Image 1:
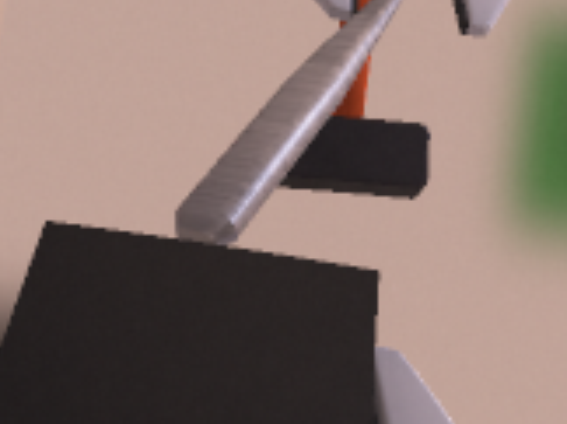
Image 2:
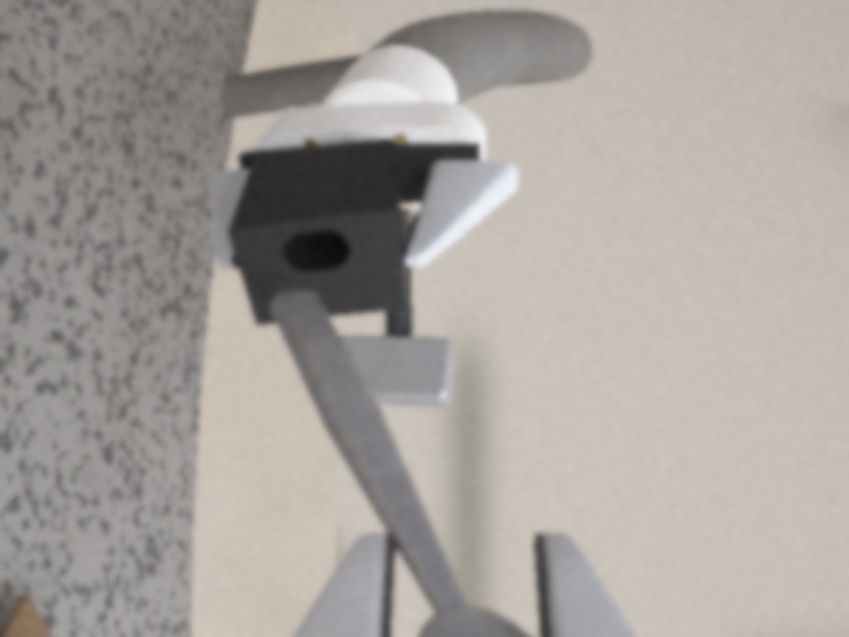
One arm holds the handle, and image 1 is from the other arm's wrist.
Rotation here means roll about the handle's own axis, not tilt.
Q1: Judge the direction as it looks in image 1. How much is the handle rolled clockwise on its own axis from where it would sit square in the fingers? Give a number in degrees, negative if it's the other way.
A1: -16

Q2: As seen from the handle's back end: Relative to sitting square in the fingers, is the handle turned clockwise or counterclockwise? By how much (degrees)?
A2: Clockwise, 16 deg
